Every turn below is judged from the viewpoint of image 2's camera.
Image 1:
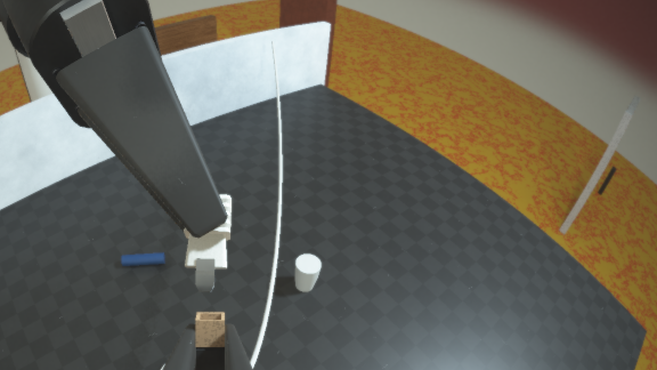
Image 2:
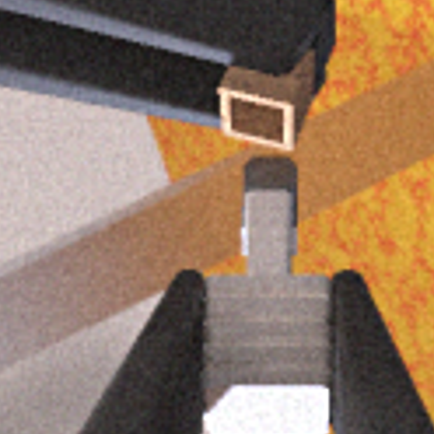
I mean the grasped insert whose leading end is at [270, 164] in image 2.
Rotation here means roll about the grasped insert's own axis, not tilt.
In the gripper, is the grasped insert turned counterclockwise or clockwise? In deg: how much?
0 degrees

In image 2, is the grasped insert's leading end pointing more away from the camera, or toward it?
Away
